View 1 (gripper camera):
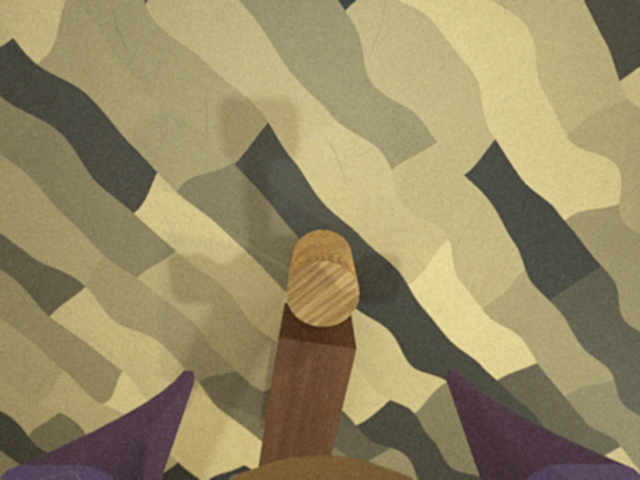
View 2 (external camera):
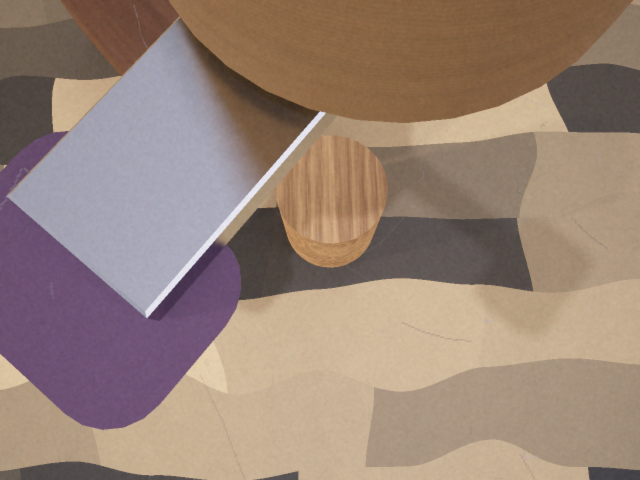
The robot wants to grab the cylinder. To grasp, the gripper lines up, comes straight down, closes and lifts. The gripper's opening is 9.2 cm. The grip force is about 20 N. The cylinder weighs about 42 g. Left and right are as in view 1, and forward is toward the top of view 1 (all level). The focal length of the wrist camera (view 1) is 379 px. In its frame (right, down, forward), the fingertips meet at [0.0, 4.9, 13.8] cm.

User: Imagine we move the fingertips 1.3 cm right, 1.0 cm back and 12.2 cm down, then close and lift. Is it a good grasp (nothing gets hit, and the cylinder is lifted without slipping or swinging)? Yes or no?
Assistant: Yes

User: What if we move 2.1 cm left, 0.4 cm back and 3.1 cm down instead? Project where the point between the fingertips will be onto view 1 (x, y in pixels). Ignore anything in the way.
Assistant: [272, 335]

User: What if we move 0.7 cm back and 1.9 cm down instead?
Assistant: [320, 359]
